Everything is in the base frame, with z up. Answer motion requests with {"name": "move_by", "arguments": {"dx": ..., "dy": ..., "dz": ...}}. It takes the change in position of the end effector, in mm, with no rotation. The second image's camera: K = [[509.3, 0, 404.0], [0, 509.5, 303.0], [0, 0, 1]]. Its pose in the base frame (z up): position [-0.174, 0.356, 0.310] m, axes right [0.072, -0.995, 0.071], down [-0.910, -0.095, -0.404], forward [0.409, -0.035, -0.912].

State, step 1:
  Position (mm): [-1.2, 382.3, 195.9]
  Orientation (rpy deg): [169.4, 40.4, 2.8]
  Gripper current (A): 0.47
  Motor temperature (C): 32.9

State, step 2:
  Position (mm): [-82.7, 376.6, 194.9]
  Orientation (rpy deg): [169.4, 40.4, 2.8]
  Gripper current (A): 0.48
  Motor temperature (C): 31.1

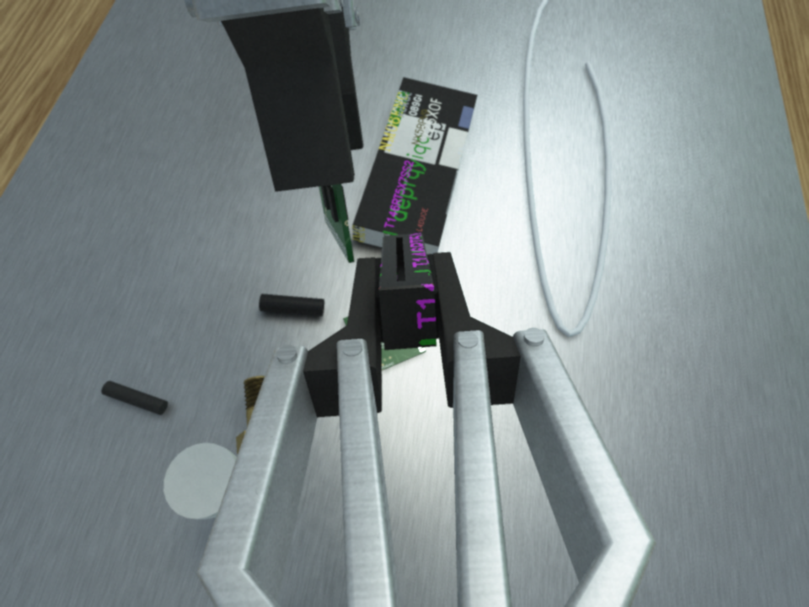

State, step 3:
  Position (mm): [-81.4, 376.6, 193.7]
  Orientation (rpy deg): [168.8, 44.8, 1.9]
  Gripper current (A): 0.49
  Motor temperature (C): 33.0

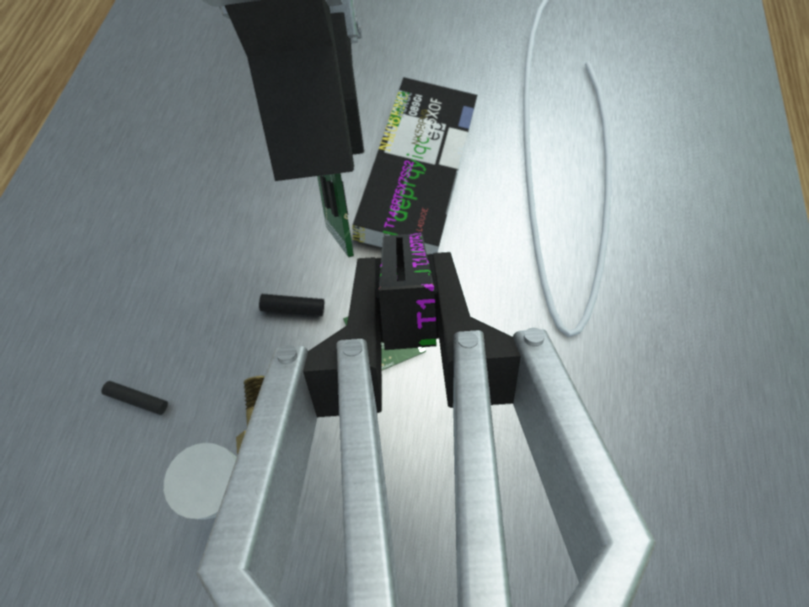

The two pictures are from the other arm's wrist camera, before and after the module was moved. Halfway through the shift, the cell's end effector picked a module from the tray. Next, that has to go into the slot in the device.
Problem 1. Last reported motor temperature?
33.0 C
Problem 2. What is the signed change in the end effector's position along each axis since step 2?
[1.3, 0.0, -1.2]
